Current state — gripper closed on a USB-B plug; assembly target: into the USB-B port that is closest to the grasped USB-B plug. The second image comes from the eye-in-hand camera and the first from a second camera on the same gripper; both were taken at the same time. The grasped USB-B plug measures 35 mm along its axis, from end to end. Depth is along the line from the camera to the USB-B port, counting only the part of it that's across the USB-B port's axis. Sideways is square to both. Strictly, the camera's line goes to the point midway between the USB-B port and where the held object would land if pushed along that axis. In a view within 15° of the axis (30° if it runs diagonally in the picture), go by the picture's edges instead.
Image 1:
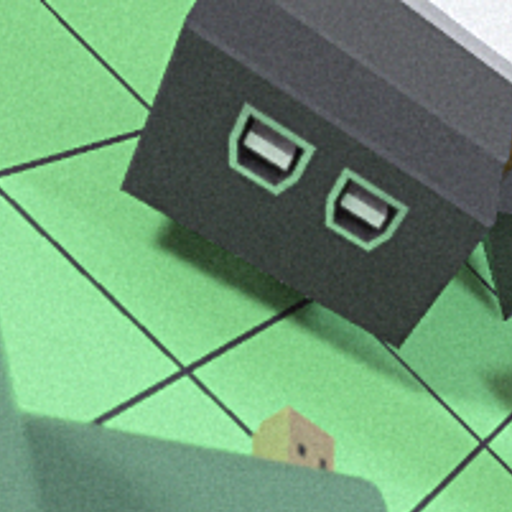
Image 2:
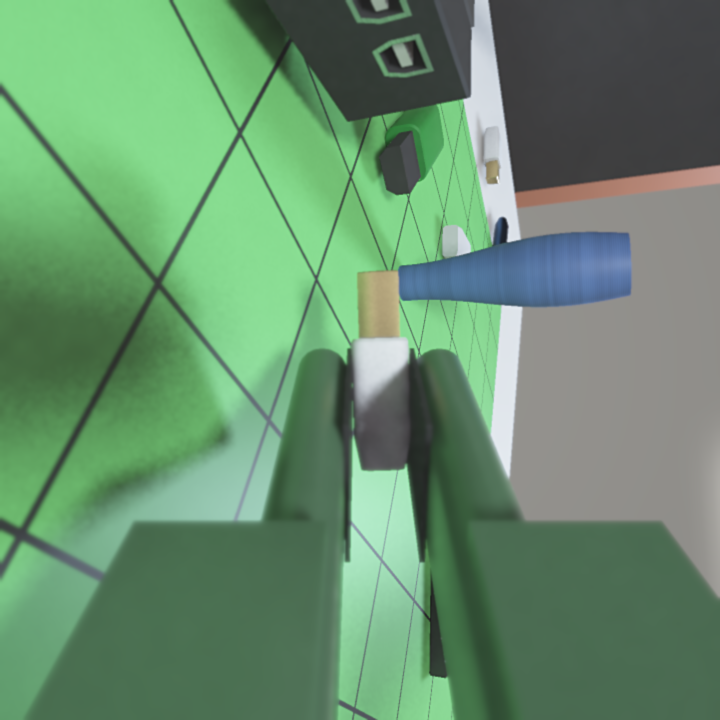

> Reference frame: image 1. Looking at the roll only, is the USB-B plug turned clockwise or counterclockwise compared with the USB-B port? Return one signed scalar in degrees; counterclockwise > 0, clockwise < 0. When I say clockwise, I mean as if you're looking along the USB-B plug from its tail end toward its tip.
-21.8
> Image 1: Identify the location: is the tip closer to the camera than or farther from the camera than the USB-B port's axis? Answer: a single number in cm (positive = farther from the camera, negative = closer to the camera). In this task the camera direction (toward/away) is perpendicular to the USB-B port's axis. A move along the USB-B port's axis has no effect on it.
0.3
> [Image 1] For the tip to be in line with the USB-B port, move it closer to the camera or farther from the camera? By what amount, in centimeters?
Closer, 0.3 cm
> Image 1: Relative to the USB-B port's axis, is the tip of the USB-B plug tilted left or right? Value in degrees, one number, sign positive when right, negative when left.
-12.5
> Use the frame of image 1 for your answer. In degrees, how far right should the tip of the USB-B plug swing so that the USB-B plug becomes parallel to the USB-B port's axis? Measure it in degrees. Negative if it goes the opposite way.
12.5
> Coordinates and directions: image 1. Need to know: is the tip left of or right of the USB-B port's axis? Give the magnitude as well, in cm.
Left, 0.1 cm
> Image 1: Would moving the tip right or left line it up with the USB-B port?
Right
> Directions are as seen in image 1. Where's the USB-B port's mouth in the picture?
(362, 213)
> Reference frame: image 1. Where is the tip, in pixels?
(290, 433)
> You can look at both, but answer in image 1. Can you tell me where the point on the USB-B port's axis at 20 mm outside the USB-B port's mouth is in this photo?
(337, 295)
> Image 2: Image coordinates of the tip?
(376, 273)
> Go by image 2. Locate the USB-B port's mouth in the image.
(402, 58)
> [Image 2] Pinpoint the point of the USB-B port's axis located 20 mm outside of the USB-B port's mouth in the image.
(399, 151)
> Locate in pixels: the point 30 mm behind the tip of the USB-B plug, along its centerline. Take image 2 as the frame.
(381, 436)
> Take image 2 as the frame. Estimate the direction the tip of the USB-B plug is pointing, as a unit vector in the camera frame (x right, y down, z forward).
[-0.03, -1.00, -0.01]
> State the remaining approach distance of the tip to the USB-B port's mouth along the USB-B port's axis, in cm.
4.4 cm
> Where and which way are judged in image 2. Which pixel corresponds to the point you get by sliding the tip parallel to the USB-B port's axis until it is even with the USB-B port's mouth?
(385, 62)
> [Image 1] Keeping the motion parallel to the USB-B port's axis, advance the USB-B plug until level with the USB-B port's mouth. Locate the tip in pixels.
(351, 230)
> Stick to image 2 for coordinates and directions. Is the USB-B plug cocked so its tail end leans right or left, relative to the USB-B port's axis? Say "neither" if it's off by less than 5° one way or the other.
neither
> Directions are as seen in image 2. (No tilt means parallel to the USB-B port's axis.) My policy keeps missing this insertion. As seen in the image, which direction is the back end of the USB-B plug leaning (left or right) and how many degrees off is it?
Right, 3.8 degrees
